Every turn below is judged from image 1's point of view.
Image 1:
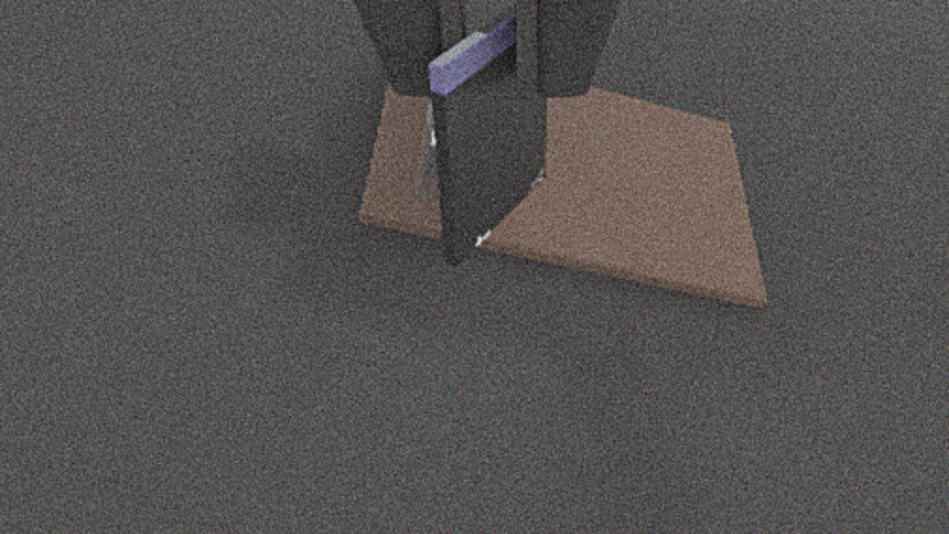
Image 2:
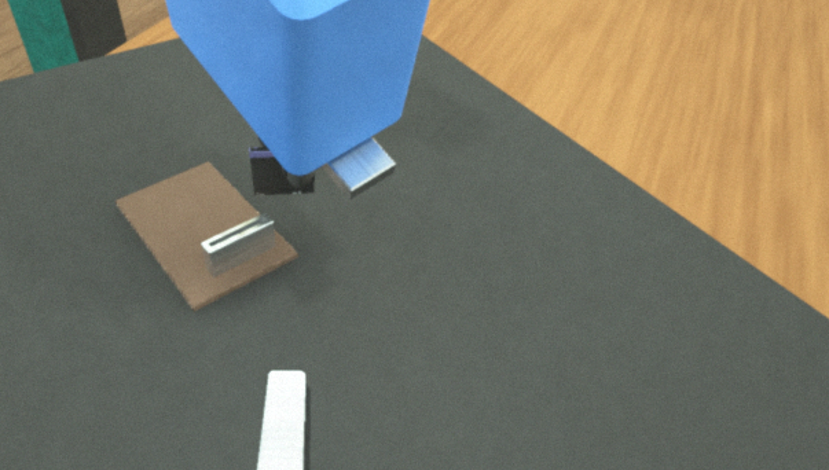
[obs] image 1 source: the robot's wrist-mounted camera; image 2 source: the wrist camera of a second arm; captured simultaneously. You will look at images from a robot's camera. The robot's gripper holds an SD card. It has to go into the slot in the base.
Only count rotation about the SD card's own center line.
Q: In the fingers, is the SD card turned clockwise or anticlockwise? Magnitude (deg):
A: Clockwise, 32°
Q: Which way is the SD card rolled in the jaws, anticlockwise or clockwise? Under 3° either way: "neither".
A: Clockwise
